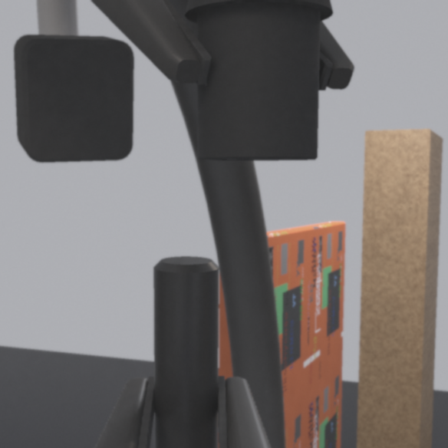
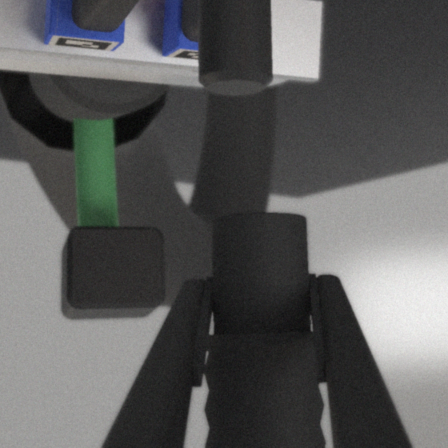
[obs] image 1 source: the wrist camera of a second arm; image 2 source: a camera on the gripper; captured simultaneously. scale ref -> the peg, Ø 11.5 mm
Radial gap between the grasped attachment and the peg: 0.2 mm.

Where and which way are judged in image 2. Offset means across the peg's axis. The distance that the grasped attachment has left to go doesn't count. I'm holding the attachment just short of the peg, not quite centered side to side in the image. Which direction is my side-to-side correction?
Leftward.
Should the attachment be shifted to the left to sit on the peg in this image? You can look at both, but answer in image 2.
Yes
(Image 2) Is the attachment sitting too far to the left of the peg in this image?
No
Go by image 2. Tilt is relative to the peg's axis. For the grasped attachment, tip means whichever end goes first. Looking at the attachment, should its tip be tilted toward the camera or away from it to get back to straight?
toward
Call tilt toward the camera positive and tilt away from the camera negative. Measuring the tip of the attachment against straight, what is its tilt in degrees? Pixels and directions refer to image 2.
-2°
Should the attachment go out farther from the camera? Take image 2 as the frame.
No
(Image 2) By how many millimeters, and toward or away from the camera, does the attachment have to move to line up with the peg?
23.1 mm toward the camera.
